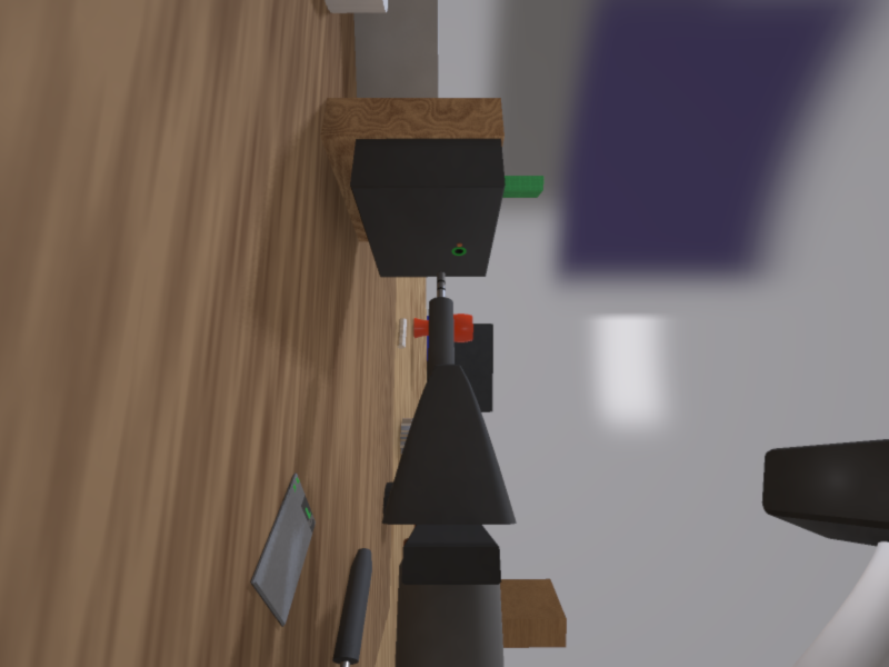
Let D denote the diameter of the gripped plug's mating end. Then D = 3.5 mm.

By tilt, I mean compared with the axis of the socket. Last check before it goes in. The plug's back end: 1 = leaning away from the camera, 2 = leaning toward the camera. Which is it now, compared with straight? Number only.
2
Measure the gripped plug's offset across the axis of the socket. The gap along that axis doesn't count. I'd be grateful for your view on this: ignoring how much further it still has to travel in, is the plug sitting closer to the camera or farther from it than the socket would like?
farther
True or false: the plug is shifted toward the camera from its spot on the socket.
False
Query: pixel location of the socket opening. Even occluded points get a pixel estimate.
[459, 251]
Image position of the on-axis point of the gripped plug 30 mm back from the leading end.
[441, 340]
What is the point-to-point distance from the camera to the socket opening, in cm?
15.0 cm
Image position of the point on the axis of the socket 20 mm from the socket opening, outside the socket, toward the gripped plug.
[460, 293]
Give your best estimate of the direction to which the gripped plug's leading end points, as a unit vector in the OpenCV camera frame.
[-0.01, -0.91, 0.42]
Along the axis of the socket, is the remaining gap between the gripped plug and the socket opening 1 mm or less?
No
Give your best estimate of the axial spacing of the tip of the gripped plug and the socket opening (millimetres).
9.7 mm
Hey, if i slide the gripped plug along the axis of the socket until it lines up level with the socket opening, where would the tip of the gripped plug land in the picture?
[440, 253]
